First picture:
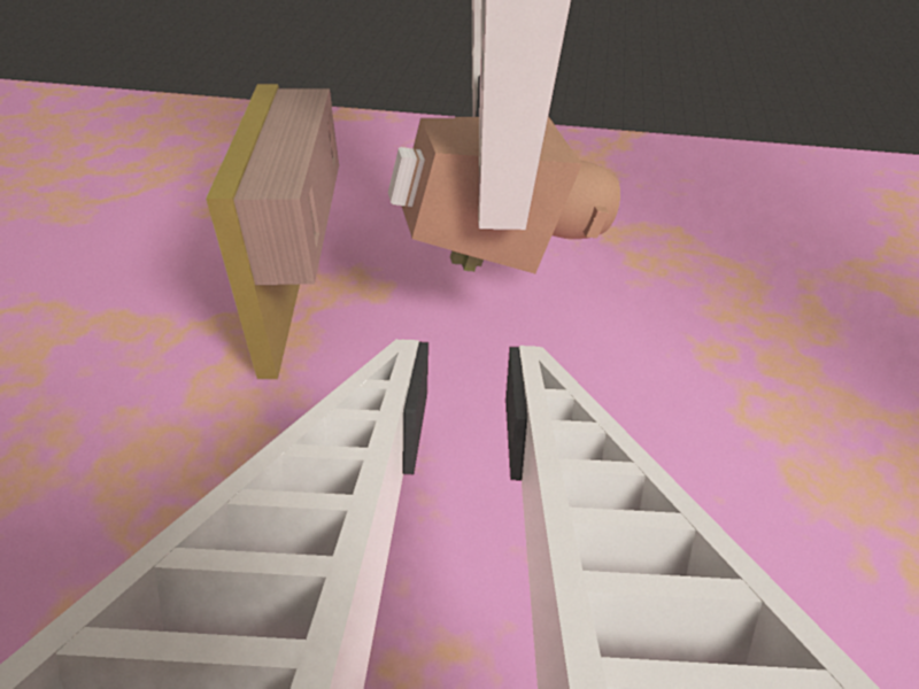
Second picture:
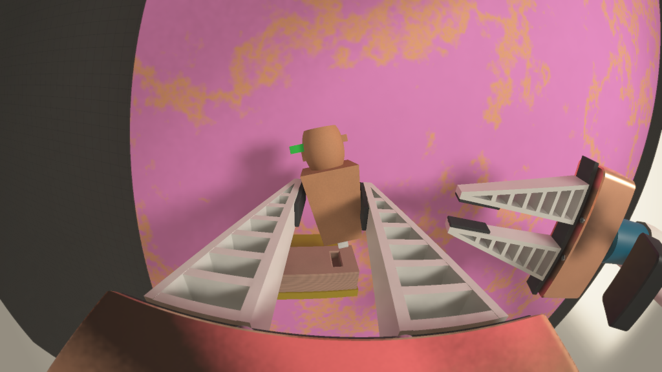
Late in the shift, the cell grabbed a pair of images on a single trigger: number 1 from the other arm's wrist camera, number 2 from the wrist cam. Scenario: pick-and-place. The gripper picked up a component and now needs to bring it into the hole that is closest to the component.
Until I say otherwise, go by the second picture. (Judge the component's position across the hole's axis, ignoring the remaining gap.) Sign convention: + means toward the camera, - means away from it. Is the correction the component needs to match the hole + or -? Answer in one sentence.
The correction is -.
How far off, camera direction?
13.8 mm too close to the camera.
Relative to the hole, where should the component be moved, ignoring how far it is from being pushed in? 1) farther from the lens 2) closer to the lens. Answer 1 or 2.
1
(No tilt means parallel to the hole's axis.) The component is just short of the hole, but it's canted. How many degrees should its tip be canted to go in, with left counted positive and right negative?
+15°
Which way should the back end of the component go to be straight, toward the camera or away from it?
Toward the camera, by 14°.
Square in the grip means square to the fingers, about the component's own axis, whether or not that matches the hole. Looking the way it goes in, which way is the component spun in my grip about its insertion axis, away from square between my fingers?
Counterclockwise
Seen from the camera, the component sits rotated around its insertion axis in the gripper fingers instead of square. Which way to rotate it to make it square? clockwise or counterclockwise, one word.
clockwise
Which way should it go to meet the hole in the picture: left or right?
Left
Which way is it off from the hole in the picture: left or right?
Right
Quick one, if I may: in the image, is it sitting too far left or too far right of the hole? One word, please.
right
